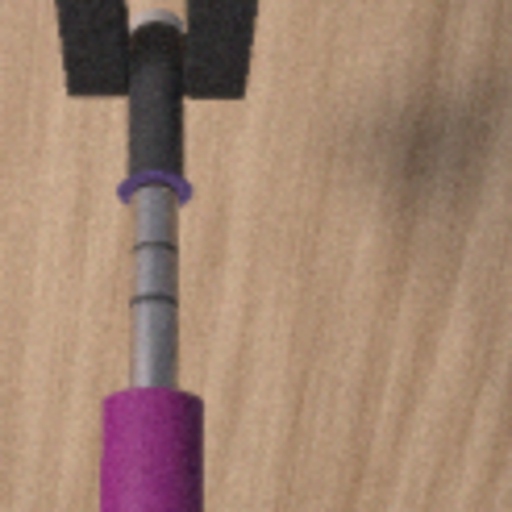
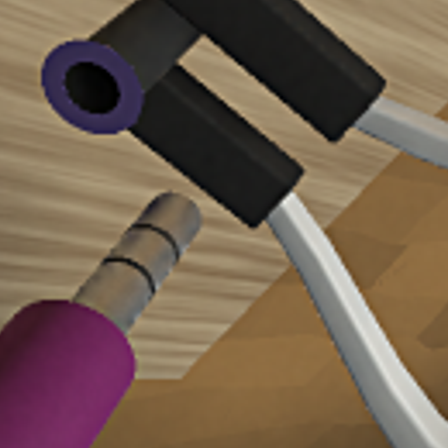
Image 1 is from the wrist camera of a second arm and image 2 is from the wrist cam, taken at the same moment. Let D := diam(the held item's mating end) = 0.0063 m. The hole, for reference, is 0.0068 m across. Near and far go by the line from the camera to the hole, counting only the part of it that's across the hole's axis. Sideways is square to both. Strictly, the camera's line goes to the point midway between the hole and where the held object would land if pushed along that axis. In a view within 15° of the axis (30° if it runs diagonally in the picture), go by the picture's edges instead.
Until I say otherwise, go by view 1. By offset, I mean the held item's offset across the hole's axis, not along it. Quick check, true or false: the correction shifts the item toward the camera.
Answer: False
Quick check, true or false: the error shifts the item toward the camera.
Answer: True
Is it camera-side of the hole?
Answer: Yes.
